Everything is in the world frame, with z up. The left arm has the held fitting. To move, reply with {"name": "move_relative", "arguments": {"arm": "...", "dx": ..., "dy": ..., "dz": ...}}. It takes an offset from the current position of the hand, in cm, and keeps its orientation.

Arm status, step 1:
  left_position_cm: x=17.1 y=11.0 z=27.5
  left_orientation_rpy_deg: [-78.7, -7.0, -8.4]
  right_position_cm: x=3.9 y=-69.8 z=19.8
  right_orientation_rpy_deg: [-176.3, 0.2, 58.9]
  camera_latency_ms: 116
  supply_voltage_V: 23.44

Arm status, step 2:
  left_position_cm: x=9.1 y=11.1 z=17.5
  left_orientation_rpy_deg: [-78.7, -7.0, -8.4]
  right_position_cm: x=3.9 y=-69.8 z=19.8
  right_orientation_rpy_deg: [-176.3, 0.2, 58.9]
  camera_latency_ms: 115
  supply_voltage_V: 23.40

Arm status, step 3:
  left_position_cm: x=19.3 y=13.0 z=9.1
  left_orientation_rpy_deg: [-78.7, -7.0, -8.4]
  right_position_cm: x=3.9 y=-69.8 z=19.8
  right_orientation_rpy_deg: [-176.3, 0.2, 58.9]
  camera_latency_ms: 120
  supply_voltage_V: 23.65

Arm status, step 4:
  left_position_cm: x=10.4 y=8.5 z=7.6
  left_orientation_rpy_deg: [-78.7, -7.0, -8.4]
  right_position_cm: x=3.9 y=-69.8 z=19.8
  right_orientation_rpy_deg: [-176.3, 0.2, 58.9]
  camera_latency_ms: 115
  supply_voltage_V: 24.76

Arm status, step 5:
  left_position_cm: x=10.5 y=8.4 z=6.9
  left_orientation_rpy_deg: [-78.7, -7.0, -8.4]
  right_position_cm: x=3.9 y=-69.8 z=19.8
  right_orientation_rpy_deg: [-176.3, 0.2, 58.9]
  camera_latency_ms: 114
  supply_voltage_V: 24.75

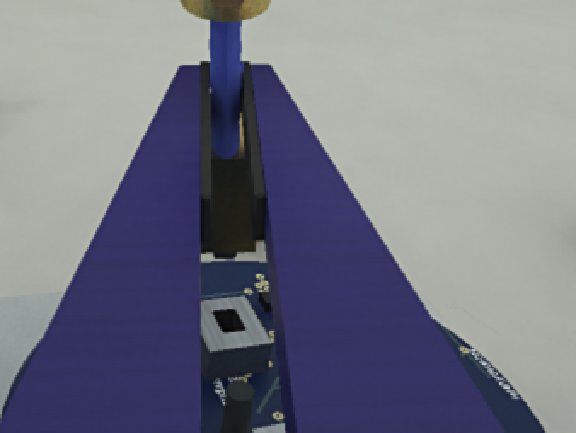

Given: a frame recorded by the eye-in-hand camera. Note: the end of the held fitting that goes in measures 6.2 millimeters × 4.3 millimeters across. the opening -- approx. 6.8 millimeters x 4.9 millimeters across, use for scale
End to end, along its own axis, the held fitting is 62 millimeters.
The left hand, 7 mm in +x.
{"name": "move_relative", "arguments": {"arm": "left", "dx": 0.7, "dy": 0.0, "dz": 0.0}}
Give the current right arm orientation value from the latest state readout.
[-176.3, 0.2, 58.9]
